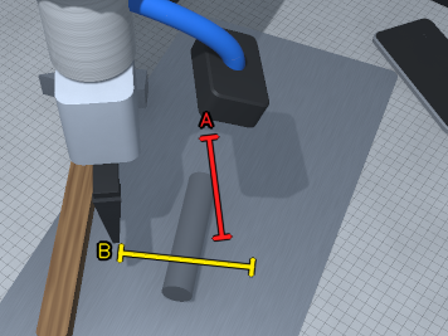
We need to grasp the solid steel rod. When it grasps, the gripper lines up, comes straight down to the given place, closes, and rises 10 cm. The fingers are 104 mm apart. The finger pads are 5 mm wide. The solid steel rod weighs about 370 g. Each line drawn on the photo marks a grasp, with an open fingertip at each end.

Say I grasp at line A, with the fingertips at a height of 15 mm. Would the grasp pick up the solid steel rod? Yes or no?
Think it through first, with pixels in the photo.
Open fingertips: (209, 137) and (222, 237)
Way in: clear.
The fingers overlap it by 6 mm from their tips.
They only catch its edge, so the first finger pushes it aside.
Answer: No
